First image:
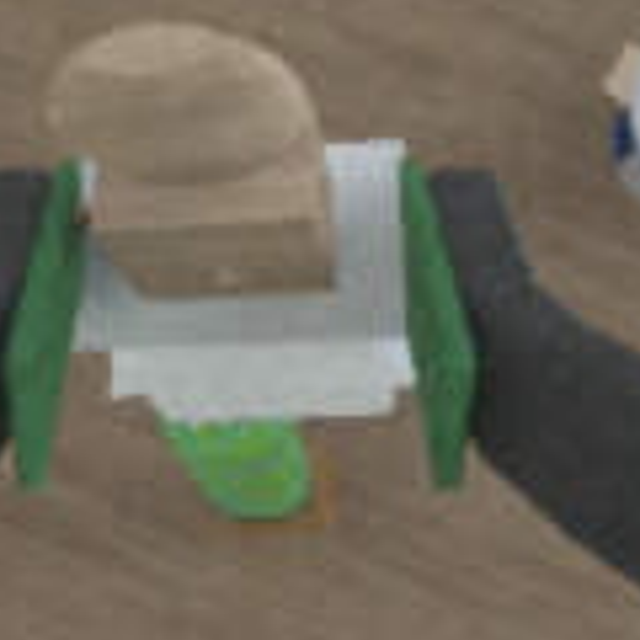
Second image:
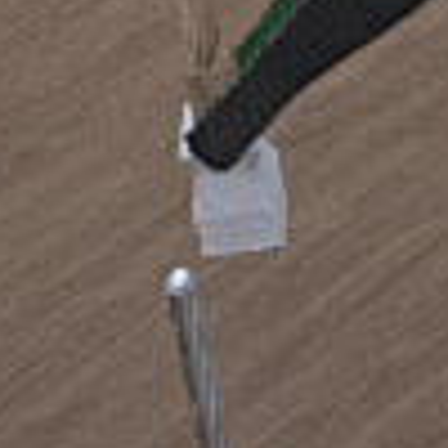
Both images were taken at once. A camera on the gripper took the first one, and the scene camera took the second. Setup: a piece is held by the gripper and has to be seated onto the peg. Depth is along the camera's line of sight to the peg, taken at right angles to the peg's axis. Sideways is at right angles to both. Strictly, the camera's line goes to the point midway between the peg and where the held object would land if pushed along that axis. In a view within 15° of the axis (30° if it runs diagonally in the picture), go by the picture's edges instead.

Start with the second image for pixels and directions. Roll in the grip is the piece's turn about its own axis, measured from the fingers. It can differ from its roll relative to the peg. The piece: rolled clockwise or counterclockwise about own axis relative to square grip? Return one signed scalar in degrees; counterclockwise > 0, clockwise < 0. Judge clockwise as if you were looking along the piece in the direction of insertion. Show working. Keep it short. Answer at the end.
Across its leading end, its midline runs from (204, 233) to (286, 223)
Square in the fingers, that would run from (204, 233) to (286, 222)
So it's rolled about 1° clockwise
Answer: -1
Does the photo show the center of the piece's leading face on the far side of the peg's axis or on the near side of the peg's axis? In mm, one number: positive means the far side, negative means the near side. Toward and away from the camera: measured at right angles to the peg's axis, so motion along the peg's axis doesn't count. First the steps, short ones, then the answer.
The second image: leading end at (245, 228), peg at (179, 277)
The first image: leading end at (277, 335), peg at (127, 223)
Let g be the gap along the axis, d the offset away from the second image's camera, and s the offset to the right in the second image
s ≈ 13.2 mm
In the second image it looks 6.5 mm out along the axis: 0.92 g + 0.4 d = 6.5
In the first image it looks 7.0 mm across the axis (right is positive): 0.94 d - 0.33 s = 7.0
Solving: g = 1.8 mm, d = 12.1 mm
Answer: 12.1
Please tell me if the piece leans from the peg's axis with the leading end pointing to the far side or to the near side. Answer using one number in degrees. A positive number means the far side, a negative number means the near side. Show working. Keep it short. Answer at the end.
If it were straight, the piece would be seen about 67° from end-on
It's seen about 65° from end-on
Its rear end leans 67 - 65 = 2° to the near side, so its leading end points to the far side
Answer: 2
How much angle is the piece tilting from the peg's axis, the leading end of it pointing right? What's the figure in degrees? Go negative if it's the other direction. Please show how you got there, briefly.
Leading end at (245, 228)
30 mm back along its center line: (212, 76)
If it were straight, that would be at (213, 73)
The difference has a component of 2.4 px left
At about 5.68 px/mm, that's 2.4 / 5.68 = 0.4 mm
Its rear end leans asin(0.4 / 30) = 1° that way, so its leading end points right
Answer: 1
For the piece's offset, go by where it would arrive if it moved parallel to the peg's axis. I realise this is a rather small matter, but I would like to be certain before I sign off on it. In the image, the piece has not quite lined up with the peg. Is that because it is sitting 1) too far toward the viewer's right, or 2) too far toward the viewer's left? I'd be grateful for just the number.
1
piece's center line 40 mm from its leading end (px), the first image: (180, 118)
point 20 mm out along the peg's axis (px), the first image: (78, 124)
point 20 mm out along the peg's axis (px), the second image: (157, 173)
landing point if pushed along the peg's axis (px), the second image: (247, 238)
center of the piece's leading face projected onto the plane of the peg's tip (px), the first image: (279, 342)
